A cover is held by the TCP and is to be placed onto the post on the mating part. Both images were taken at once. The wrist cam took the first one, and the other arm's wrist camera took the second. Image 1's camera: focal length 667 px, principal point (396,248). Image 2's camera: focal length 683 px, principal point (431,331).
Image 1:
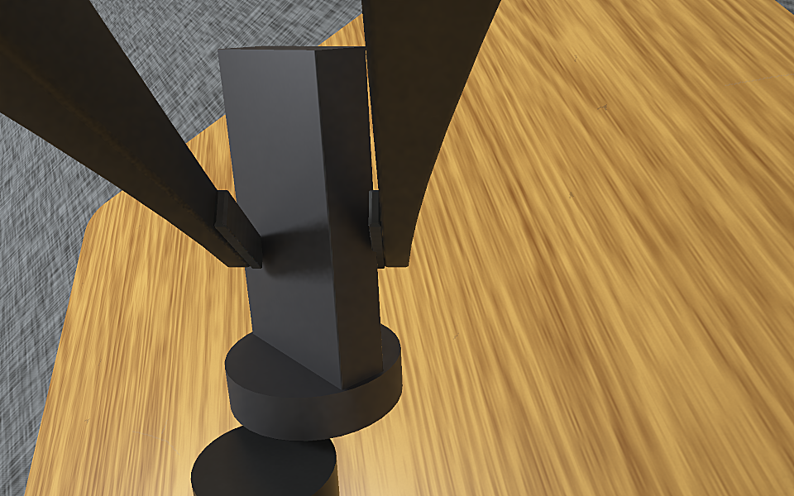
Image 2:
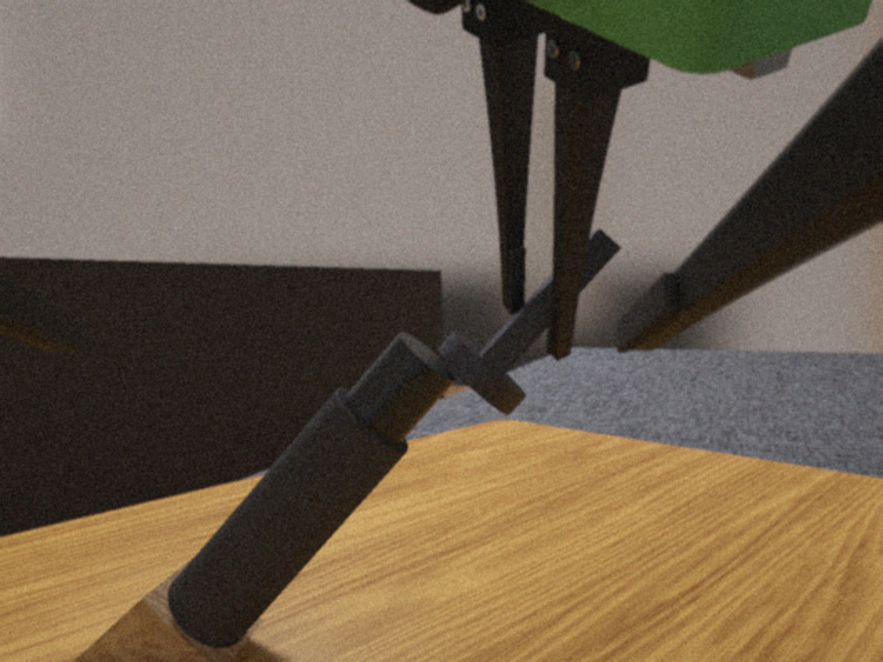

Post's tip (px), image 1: (264,462)
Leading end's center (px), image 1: (317,390)
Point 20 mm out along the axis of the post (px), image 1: (252,366)
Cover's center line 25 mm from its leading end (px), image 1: (307,278)
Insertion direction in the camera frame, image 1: [0.03, 0.93, 0.37]
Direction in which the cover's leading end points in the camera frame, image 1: [0.04, 0.94, 0.33]
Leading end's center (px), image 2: (473,381)
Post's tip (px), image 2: (428,356)
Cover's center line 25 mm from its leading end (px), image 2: (520,330)
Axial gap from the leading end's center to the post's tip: 2.1 mm
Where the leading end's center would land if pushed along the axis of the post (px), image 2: (469,386)
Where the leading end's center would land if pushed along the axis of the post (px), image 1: (318,399)
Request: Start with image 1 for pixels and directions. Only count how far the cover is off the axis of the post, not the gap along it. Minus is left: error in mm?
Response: 11.3 mm
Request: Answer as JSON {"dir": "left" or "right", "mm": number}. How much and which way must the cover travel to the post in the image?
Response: {"dir": "left", "mm": 11.3}
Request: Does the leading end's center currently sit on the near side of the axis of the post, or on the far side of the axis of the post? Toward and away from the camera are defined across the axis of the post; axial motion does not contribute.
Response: Far side
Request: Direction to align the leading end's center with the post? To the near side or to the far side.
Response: Near side
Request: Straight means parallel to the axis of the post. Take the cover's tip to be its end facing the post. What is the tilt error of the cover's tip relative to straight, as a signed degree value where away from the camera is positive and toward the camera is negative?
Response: -2°
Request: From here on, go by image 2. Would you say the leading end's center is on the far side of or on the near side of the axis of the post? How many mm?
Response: Far side, 10.2 mm
